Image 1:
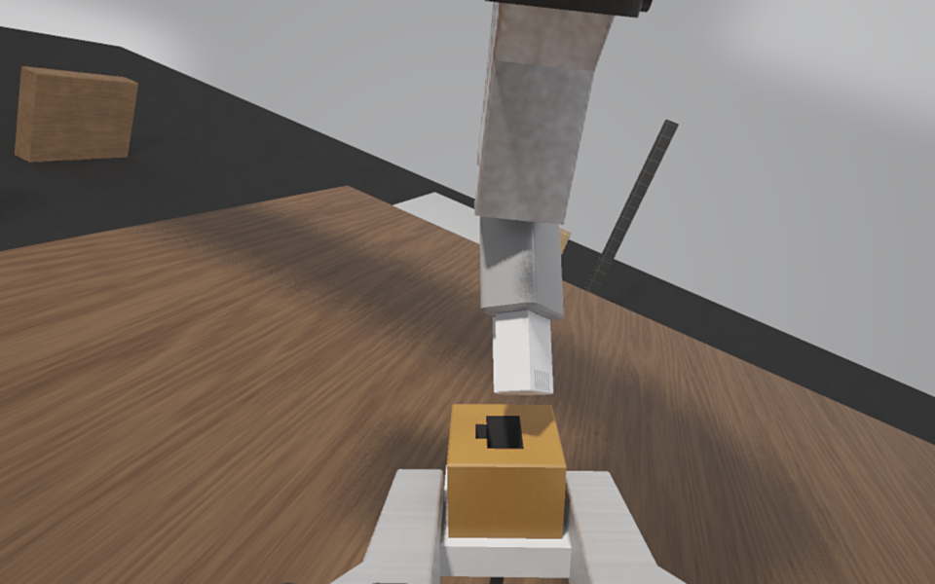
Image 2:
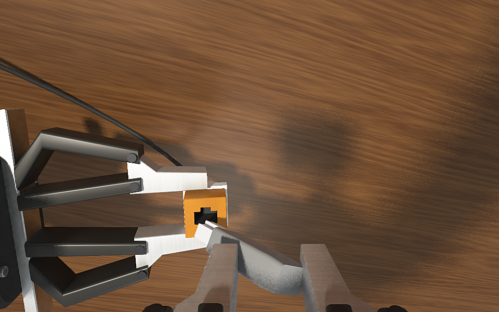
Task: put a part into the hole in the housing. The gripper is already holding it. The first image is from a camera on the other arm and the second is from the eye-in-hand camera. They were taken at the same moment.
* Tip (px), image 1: (526, 393)
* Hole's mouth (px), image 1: (504, 431)
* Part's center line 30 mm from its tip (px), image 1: (521, 242)
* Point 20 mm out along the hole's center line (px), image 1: (506, 336)
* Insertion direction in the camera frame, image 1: [0.00, 0.95, 0.32]
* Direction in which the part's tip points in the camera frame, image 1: [0.01, 0.97, -0.23]
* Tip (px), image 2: (205, 231)
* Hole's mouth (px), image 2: (205, 217)
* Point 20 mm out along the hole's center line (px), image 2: (205, 234)
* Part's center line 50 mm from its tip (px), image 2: (277, 272)
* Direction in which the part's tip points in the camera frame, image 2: [-0.64, -0.11, 0.76]
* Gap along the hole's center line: 8.5 mm
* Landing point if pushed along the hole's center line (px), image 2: (205, 225)
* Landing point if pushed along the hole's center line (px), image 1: (524, 432)

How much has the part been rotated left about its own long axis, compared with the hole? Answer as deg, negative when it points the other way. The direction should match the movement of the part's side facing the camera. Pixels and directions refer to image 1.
27

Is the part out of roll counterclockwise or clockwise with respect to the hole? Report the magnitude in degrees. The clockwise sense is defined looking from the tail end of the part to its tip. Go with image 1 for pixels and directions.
Clockwise, 27°

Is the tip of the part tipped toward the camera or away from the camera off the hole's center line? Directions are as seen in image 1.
Toward

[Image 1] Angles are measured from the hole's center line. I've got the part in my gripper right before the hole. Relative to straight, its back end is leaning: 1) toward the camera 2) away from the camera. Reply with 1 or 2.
2

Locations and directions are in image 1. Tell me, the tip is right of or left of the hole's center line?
Right

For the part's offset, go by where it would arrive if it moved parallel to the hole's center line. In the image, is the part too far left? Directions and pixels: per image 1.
No

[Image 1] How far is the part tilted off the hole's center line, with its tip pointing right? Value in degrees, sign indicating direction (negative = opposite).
3

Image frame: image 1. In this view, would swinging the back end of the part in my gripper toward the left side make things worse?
Yes
